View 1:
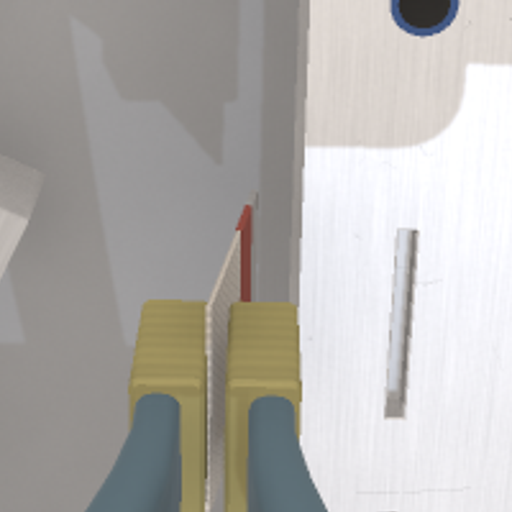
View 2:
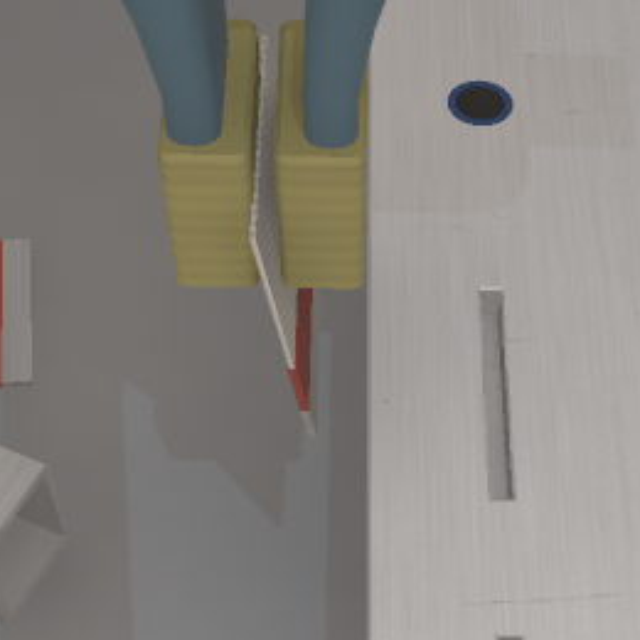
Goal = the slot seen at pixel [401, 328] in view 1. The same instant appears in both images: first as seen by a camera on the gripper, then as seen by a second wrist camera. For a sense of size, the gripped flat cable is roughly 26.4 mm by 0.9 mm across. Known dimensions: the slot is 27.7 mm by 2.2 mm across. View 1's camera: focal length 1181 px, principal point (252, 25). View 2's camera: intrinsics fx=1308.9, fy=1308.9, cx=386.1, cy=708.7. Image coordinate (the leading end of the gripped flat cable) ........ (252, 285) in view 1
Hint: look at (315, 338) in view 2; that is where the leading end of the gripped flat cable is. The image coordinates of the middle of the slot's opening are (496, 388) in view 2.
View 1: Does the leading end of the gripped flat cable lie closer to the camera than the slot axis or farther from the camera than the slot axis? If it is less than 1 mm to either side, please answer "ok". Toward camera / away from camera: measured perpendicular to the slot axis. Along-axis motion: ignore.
closer

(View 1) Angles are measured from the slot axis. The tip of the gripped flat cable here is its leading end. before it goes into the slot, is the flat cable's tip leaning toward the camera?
no

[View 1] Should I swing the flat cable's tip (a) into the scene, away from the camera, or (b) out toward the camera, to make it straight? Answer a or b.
b
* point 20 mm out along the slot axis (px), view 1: (420, 433)

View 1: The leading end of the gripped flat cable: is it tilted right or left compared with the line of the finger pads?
right
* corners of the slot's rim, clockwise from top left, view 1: (398, 231), (417, 231), (403, 418), (386, 418)
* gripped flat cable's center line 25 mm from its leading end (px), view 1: (209, 410)
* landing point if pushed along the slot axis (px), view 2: (315, 341)
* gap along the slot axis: 0.4 mm
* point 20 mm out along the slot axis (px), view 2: (518, 239)

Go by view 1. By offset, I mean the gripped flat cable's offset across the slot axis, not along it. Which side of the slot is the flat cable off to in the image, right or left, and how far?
Left, 18.0 mm

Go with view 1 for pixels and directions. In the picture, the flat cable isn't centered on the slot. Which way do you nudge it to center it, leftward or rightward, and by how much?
Rightward, 18.0 mm
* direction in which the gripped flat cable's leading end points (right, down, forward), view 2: [0.15, 0.46, 0.88]
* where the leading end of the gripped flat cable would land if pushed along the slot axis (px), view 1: (252, 283)

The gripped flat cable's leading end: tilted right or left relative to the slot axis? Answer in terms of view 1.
right
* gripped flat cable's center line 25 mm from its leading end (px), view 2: (260, 138)
